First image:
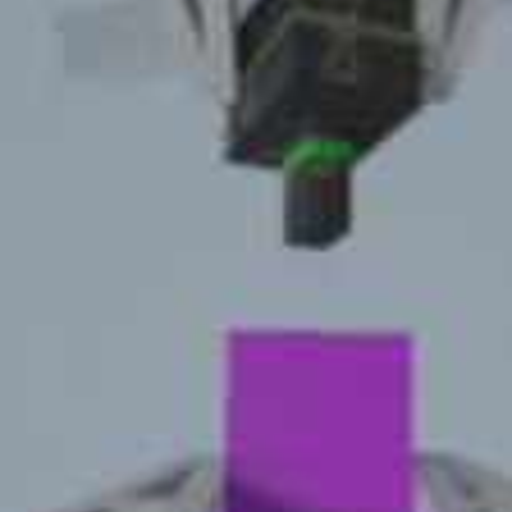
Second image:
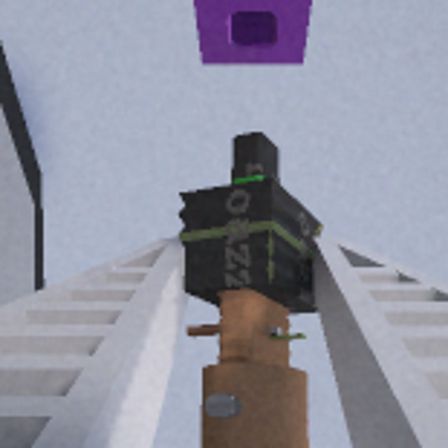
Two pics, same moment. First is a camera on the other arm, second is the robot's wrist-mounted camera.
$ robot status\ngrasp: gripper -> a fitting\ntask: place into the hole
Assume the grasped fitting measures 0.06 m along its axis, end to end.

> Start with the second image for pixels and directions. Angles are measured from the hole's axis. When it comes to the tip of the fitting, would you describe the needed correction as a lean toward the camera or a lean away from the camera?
Toward
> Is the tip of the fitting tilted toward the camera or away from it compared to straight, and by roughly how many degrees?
Away from the camera, 2°
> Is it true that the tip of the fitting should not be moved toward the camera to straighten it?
No
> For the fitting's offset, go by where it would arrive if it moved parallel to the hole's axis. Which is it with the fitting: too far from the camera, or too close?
Too far from the camera, 9.3 mm.
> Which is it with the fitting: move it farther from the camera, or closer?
Move it closer to the camera, 9.3 mm.
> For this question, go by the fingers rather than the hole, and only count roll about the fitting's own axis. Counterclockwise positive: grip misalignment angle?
+24°
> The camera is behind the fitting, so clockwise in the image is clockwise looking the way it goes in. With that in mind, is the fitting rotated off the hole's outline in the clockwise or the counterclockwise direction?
It's rotated off in the counterclockwise direction.
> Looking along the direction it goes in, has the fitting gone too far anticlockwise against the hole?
Yes
